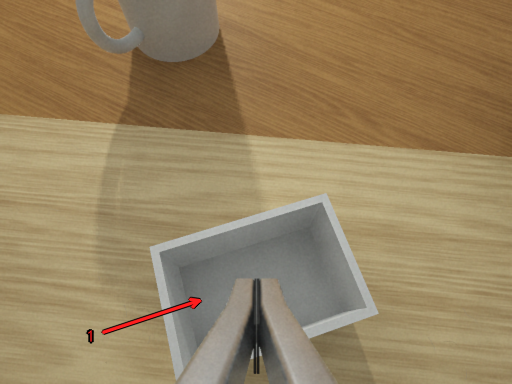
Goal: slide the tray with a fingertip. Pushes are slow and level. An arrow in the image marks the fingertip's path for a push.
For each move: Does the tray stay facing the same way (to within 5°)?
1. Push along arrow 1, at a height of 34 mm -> Yes.
